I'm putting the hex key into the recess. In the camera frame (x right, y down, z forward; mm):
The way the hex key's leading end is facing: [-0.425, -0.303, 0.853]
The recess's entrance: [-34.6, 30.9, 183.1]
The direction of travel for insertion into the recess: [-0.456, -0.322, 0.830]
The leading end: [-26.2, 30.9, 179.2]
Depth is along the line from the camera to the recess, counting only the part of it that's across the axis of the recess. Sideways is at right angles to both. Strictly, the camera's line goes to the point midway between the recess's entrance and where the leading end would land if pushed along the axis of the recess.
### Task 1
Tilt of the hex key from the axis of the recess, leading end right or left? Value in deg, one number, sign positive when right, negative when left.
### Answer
1
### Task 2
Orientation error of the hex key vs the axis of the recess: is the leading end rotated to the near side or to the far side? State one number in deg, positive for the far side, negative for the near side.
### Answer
2
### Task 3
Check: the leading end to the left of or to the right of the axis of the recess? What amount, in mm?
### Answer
right, 5.8 mm
